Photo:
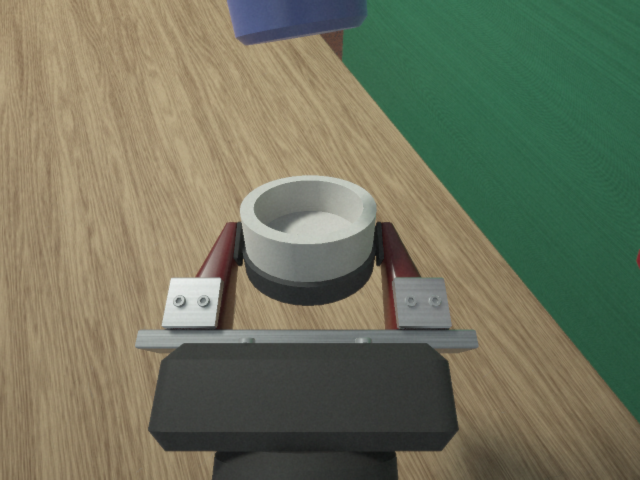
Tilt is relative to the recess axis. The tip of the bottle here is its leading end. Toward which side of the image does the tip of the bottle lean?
Right
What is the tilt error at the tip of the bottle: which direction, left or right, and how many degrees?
Right, 8°
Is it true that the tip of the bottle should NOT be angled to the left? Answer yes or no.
no
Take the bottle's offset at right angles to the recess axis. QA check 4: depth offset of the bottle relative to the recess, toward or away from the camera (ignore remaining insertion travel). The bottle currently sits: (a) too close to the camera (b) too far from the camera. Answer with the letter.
a
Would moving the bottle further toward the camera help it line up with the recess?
No
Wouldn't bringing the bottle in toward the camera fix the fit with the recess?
No
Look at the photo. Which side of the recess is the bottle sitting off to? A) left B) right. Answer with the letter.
A
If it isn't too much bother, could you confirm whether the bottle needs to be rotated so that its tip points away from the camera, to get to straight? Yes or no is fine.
Yes
